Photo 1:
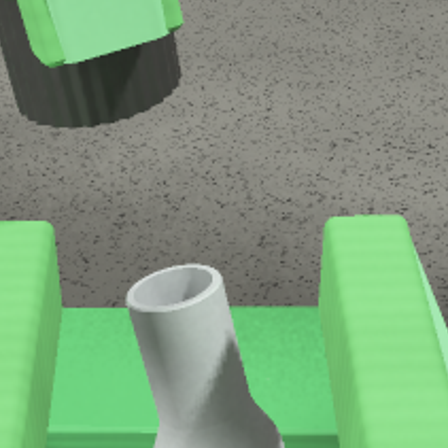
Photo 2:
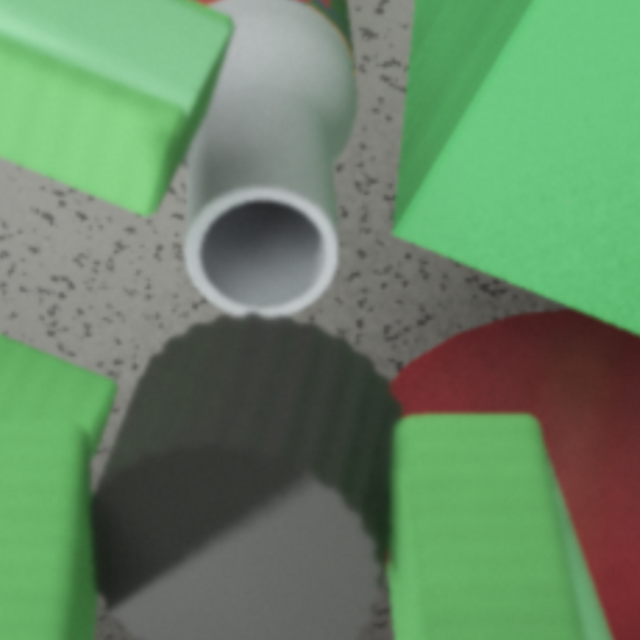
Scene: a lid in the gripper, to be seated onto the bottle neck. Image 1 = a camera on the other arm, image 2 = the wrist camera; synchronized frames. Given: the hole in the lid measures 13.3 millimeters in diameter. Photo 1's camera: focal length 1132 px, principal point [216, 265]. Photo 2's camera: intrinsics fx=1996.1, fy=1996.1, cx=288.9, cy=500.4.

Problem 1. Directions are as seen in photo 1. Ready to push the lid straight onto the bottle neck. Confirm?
Not yet. Swing the lid's back end 2° left and 11° farther from the camera, pivoting on its leading end. Move the lid 2.2 mm right. Then guide it straight on.
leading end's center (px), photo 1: [99, 87]
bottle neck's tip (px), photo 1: [173, 286]
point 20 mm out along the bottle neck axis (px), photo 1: [130, 124]
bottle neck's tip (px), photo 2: [262, 254]
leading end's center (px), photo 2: [269, 429]
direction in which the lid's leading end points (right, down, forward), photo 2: [0.16, -0.62, 0.77]
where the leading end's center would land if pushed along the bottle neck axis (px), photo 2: [262, 228]
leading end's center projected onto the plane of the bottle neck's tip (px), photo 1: [155, 292]
